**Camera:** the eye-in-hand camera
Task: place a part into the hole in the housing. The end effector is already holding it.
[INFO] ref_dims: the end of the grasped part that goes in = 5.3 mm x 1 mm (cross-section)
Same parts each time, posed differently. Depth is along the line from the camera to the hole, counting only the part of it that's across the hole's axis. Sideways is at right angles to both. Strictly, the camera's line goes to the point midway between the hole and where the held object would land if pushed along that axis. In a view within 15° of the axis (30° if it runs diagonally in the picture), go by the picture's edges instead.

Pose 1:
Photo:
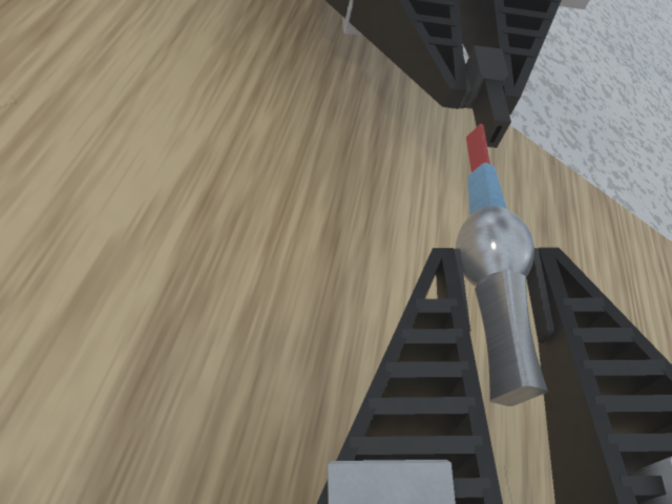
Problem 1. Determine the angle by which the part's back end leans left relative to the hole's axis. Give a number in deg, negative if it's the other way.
+2.0

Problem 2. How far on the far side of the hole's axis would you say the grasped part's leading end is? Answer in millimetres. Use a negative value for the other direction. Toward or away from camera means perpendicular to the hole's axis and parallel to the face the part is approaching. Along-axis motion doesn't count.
-3.0

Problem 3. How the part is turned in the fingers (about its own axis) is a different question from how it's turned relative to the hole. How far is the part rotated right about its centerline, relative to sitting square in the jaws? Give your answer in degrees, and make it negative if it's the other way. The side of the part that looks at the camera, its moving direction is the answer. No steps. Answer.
+29.9

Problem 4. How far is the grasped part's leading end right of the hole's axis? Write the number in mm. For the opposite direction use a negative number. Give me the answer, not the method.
-4.3

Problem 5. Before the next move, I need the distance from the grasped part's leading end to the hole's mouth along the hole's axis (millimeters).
0.2 mm

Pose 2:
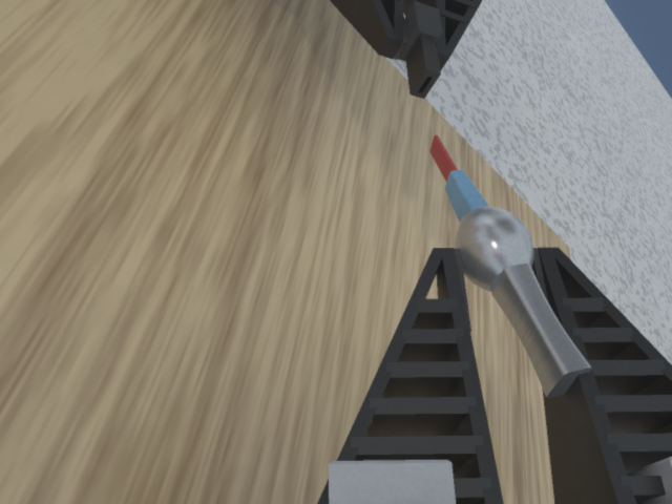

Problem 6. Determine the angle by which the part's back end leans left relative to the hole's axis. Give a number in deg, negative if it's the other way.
-15.4

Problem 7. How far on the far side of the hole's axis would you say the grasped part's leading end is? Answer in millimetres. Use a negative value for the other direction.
0.0

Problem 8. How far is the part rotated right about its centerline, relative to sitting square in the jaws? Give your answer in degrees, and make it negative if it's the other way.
+4.4

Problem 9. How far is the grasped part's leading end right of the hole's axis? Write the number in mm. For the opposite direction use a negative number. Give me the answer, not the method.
0.0

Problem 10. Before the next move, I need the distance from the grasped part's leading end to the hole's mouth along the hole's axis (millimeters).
18.8 mm

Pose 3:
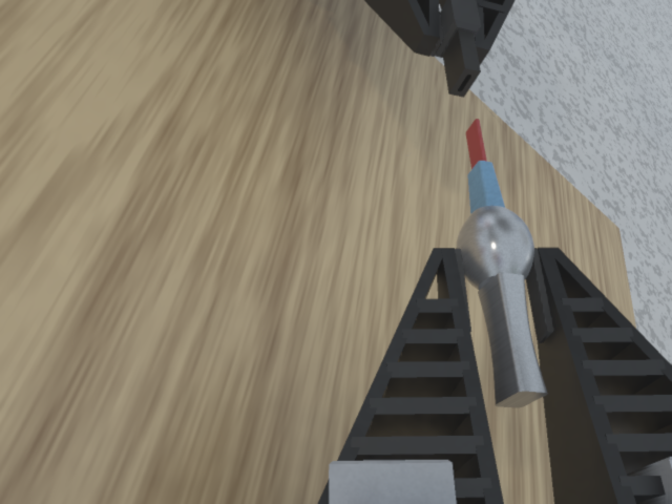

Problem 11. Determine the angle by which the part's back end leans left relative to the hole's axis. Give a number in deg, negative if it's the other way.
0.0

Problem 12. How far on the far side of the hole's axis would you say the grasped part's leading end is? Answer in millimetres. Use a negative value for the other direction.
0.0

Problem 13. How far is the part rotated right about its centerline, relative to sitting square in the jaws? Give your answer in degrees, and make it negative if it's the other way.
+15.9

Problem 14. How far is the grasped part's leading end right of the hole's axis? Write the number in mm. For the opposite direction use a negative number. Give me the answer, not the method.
0.0

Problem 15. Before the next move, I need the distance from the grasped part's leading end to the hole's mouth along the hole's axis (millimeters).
12.9 mm

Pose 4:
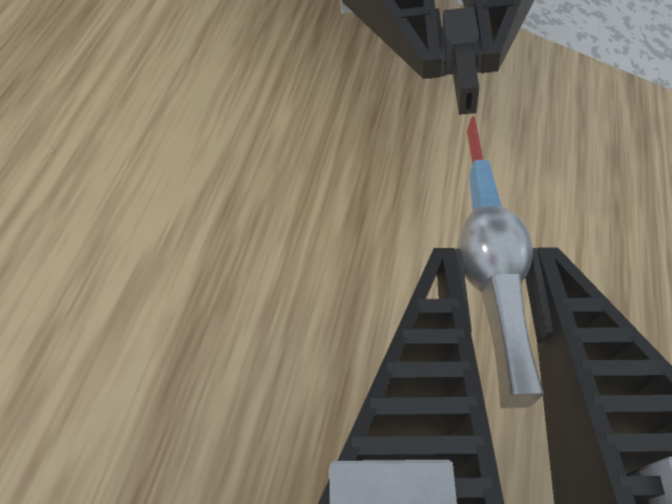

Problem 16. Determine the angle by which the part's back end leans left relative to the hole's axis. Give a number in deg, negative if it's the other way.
-1.1

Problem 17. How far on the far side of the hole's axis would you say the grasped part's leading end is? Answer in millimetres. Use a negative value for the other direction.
+2.0

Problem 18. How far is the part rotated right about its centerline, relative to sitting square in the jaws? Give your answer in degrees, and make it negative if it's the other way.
0.0

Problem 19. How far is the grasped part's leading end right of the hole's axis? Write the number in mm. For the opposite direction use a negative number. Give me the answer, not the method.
-0.3

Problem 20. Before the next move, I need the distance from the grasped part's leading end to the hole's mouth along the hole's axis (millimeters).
4.8 mm

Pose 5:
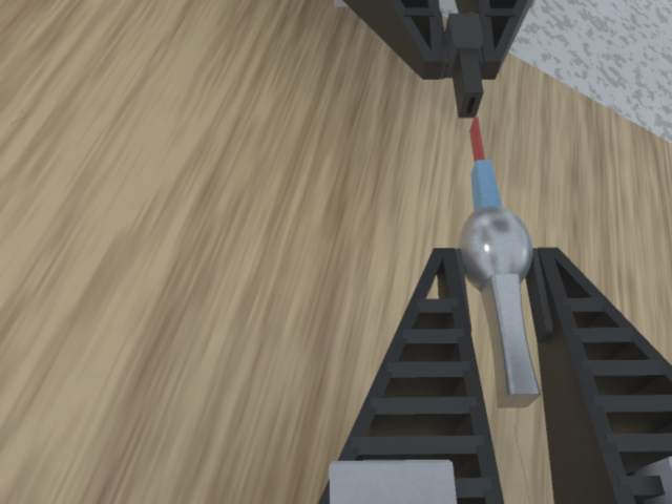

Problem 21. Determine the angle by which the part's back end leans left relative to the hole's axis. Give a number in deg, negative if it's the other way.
0.0

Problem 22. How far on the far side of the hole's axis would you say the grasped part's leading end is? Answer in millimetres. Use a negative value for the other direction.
0.0

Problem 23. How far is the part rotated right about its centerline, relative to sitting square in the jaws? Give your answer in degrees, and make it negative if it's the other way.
0.0

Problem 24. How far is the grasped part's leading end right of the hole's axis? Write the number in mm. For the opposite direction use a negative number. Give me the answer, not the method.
0.0

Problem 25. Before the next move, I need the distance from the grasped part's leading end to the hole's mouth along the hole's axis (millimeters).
5.3 mm

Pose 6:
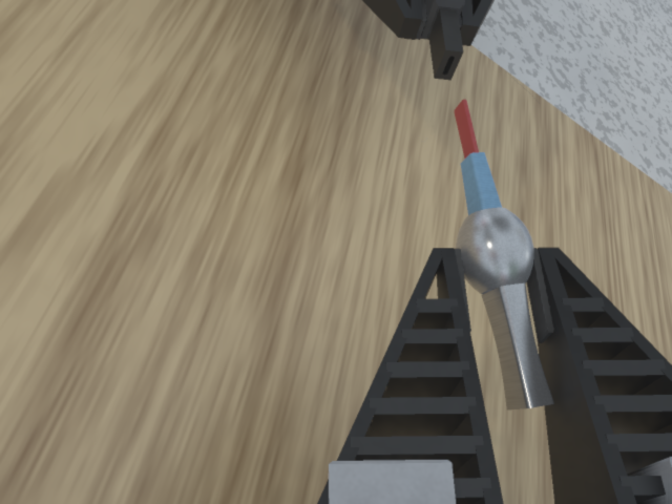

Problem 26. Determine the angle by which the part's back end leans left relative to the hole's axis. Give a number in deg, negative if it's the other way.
-4.2

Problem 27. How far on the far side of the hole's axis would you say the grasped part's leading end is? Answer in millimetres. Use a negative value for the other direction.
-0.9

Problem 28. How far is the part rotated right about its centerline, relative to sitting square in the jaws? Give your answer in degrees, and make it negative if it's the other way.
+10.4

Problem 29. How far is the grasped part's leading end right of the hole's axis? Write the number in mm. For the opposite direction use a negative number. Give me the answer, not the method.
+1.2

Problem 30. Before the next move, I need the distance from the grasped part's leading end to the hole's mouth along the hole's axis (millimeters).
12.4 mm

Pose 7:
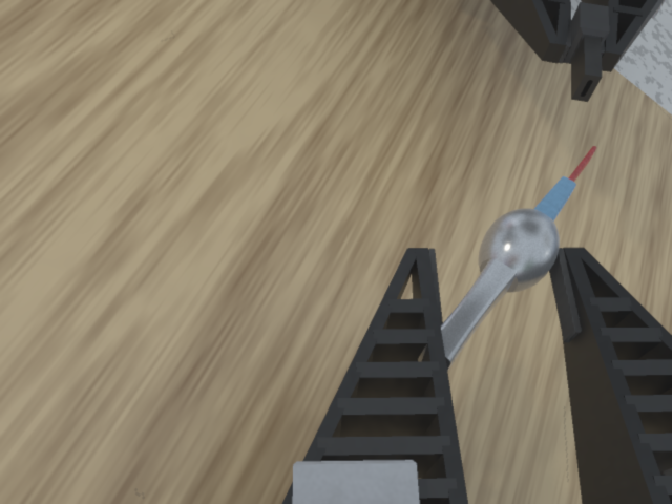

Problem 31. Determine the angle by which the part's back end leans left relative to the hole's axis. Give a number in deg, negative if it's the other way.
+25.3

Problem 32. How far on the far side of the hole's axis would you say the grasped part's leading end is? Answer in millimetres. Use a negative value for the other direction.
-2.5

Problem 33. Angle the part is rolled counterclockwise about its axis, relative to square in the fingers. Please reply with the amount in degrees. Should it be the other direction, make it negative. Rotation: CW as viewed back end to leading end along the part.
-0.2

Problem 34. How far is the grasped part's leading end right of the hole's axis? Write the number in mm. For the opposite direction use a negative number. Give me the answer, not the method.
+0.6

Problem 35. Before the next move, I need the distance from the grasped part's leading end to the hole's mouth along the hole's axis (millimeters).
22.0 mm

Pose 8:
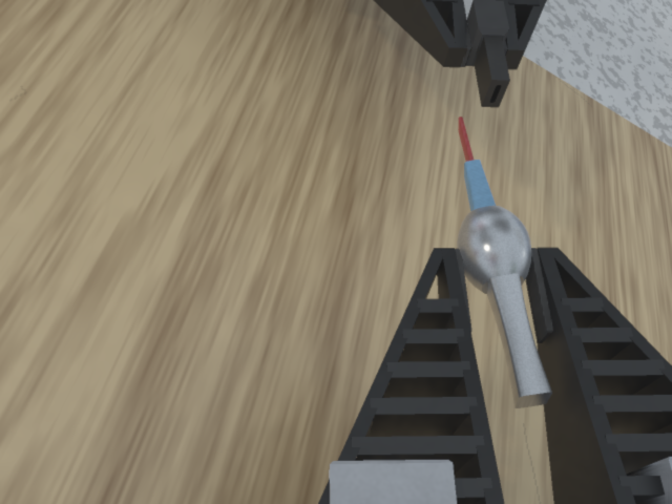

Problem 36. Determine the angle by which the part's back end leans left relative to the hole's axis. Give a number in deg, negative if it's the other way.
-4.9

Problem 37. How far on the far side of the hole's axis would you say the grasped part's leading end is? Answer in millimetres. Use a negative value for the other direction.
+1.3

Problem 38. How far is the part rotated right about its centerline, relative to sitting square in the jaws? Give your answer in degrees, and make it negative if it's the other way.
-10.8

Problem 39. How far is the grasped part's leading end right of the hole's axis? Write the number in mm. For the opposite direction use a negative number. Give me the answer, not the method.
-8.3

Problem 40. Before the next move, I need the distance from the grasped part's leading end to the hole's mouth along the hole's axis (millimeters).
4.9 mm
